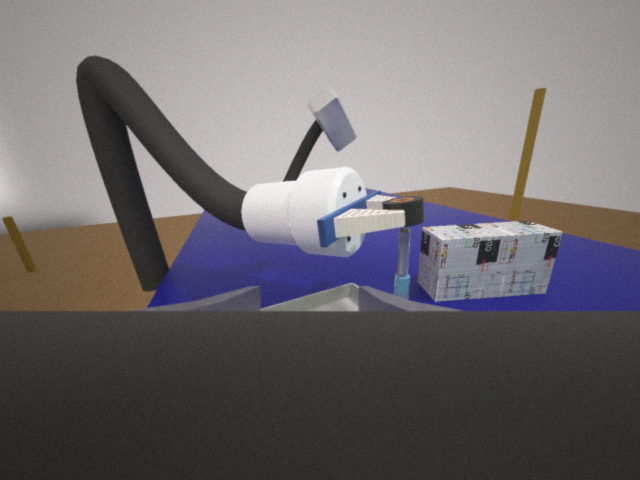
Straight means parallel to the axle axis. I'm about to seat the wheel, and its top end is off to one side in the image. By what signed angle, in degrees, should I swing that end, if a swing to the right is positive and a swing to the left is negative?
8°
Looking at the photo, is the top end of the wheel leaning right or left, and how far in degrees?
Left, 8°
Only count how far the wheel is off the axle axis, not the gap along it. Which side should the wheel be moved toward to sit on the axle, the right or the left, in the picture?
right
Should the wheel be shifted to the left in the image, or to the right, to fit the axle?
It should be shifted to the right.
